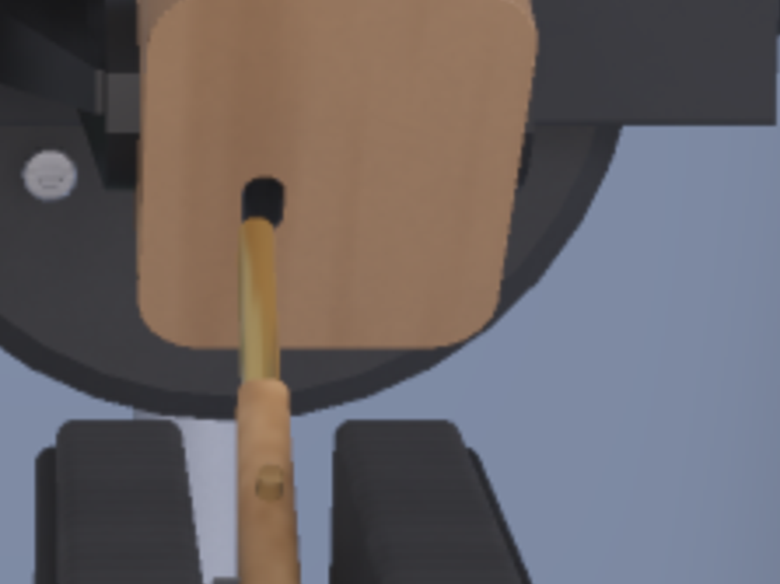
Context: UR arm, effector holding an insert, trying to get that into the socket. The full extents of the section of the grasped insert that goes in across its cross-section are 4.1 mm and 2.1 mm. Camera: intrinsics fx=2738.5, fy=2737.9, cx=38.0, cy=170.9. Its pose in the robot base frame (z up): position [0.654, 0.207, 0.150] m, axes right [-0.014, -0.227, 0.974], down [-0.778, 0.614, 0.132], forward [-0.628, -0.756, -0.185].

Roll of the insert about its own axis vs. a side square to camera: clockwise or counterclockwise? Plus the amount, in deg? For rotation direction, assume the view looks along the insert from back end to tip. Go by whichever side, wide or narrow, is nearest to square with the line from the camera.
5 deg clockwise

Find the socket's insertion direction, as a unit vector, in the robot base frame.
[0.05, -0.97, -0.23]

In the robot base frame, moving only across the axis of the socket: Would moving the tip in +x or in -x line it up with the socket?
-x

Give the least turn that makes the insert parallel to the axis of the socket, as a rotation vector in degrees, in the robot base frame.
[2, 0, -1]

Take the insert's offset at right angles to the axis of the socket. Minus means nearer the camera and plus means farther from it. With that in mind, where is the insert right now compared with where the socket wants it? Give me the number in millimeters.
-5.2 mm

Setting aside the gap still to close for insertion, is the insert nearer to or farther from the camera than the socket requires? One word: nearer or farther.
nearer

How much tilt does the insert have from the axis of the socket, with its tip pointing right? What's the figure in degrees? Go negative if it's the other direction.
2

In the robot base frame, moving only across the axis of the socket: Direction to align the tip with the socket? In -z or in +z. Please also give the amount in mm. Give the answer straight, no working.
1.1 mm +z
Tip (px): (254, 241)
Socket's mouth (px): (262, 204)
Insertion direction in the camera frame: [0.00, -0.66, 0.75]
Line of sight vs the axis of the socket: 43 deg
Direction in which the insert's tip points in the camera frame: [0.03, -0.68, 0.73]
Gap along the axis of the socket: 8.9 mm
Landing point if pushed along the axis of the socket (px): (246, 142)
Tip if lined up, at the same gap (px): (271, 303)
